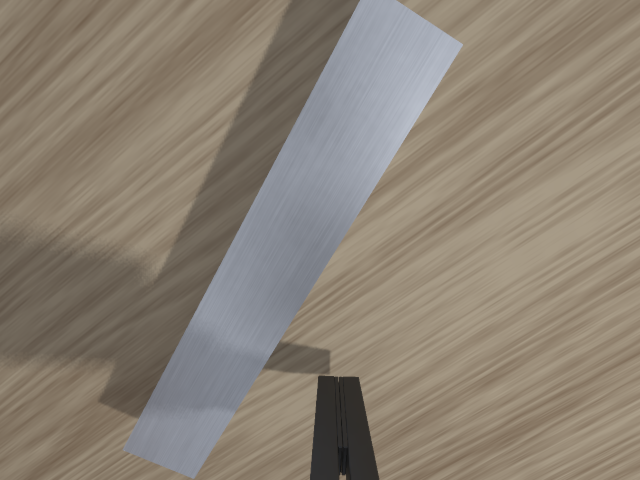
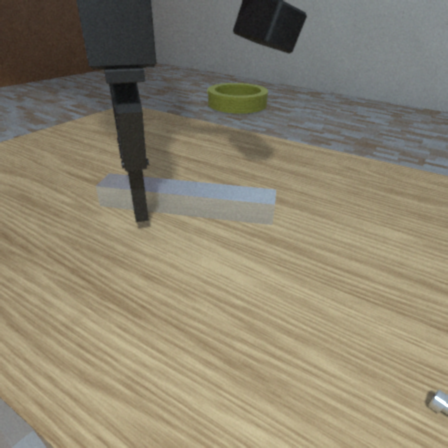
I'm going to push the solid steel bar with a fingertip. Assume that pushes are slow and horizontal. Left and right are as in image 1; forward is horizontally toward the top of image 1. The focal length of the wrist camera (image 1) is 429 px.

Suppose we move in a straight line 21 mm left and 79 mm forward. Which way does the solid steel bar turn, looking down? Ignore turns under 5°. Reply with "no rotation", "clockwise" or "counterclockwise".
counterclockwise
